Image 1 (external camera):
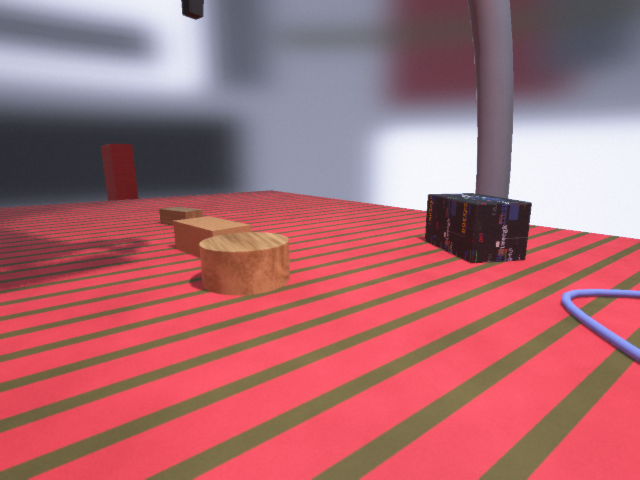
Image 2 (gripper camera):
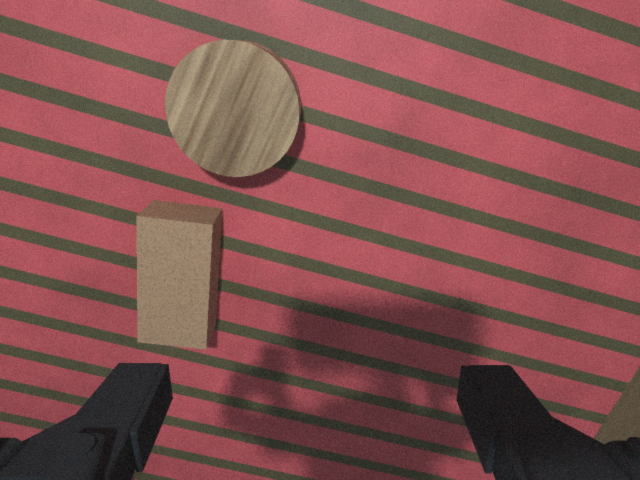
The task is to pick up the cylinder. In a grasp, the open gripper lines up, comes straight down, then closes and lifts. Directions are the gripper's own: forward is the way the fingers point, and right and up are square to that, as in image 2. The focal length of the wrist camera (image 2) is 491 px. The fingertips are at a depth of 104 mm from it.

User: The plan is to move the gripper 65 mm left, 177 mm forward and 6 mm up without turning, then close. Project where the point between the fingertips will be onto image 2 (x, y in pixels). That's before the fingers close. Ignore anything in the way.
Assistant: (197, 162)

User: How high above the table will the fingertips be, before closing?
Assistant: 7 mm

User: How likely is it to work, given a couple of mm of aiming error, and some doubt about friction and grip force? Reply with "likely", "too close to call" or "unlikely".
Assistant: unlikely

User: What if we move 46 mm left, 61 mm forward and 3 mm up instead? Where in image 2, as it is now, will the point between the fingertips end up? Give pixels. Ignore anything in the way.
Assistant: (175, 252)

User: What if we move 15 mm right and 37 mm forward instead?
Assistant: (367, 298)

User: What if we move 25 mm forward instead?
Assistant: (315, 319)

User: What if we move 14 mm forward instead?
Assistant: (315, 344)

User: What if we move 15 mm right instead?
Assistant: (385, 382)

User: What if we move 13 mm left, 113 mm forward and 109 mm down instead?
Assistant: (289, 416)

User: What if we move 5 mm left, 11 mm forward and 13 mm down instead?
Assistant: (296, 397)
